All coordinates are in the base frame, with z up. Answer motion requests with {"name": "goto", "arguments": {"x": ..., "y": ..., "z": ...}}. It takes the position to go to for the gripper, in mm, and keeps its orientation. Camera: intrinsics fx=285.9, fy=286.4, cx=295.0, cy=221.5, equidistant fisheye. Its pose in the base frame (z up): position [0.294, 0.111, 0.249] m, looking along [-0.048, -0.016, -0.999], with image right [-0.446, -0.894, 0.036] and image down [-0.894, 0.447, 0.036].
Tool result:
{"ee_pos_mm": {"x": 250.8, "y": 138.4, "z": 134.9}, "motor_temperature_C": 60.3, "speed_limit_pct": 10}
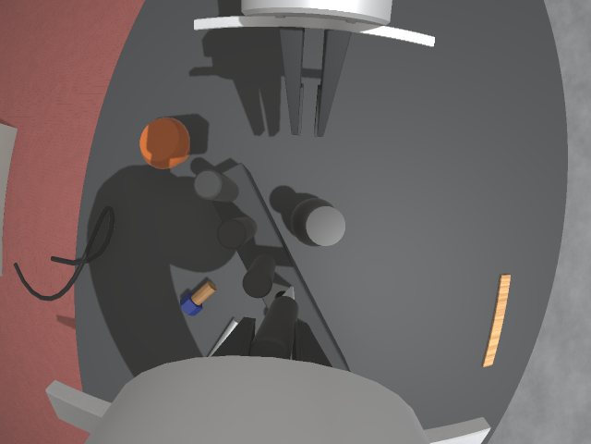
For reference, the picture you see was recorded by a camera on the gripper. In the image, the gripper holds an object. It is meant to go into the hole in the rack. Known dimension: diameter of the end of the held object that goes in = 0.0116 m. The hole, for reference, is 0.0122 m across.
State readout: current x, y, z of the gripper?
{"x": 250.8, "y": 138.4, "z": 134.9}
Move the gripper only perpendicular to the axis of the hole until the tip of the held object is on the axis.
{"name": "goto", "arguments": {"x": 245.5, "y": 147.9, "z": 134.9}}
